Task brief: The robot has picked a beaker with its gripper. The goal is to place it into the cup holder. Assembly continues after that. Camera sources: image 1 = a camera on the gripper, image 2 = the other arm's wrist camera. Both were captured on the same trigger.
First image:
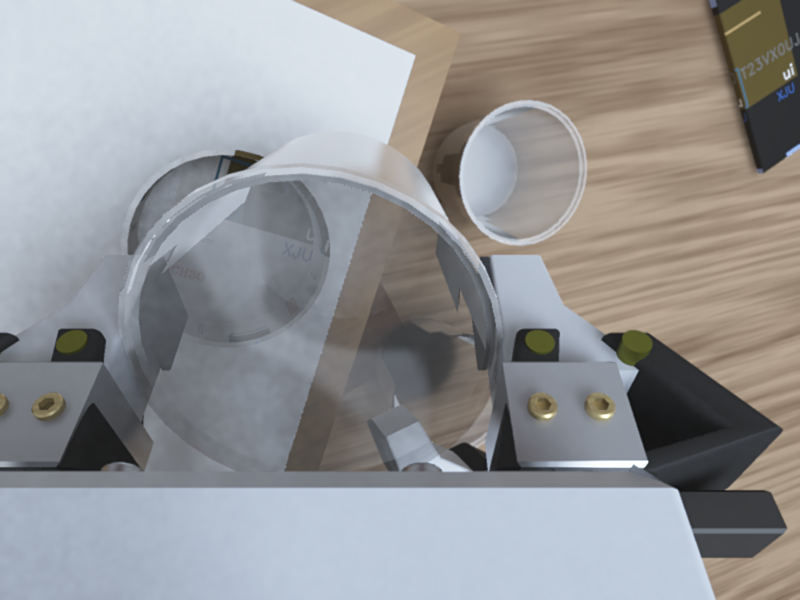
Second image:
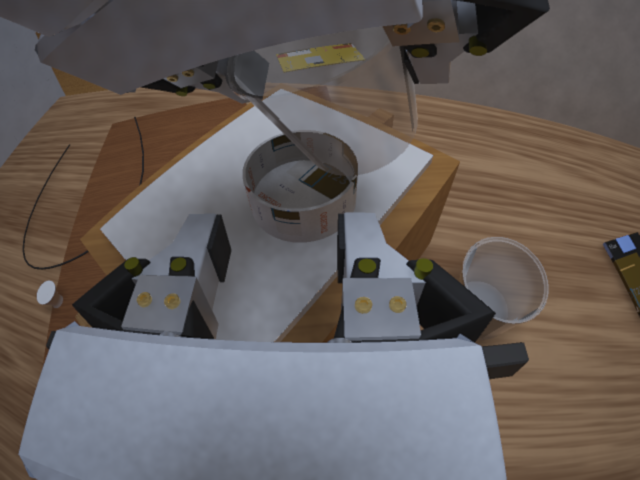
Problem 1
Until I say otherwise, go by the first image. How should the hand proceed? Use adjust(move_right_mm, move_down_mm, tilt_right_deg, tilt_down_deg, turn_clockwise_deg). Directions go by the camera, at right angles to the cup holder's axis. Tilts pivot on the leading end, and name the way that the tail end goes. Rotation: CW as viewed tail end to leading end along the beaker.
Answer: adjust(-25.9, 7.3, 17, -15, 0)
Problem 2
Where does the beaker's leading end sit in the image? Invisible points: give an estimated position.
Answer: (340, 233)
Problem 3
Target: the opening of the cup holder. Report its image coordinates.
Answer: (231, 252)
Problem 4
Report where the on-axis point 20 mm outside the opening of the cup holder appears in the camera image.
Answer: (232, 265)
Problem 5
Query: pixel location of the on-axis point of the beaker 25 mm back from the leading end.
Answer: (329, 280)
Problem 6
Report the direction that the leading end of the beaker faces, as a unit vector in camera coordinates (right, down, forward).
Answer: [0.00, -0.49, 0.87]
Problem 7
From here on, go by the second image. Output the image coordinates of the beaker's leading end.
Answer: (359, 126)
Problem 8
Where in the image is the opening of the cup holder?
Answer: (299, 165)
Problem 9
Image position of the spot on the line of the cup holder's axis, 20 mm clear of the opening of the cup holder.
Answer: (296, 133)
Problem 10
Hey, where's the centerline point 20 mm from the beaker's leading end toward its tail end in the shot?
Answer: (343, 93)
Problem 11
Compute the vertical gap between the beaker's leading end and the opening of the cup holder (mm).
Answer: 24
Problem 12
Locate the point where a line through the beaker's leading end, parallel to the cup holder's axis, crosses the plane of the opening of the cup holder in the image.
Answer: (357, 167)
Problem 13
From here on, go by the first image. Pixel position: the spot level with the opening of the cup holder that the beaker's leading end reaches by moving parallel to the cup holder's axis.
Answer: (323, 222)
